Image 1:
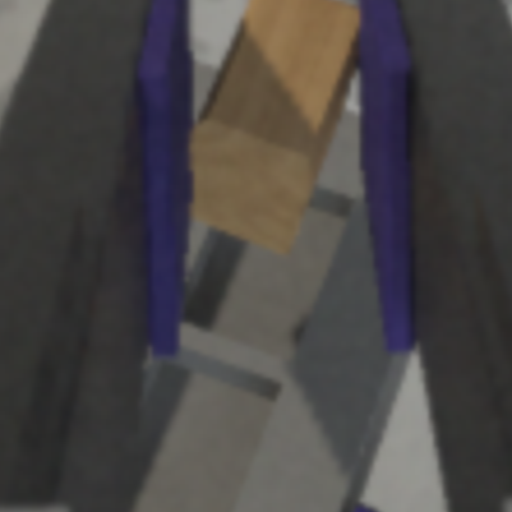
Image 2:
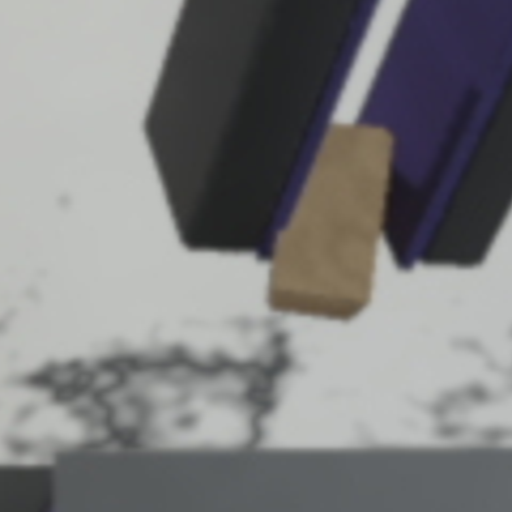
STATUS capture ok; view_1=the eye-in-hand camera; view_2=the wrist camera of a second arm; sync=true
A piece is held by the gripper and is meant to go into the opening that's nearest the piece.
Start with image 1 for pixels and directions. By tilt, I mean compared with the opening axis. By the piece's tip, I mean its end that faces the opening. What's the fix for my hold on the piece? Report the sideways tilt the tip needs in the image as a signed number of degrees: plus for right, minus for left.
7°

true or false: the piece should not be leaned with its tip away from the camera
true

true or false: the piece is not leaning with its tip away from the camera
false

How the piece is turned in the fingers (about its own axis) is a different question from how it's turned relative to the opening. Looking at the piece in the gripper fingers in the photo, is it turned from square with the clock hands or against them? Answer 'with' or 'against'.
with

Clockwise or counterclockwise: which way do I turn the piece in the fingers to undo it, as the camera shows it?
counterclockwise

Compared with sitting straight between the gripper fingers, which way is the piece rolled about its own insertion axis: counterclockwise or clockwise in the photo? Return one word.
clockwise
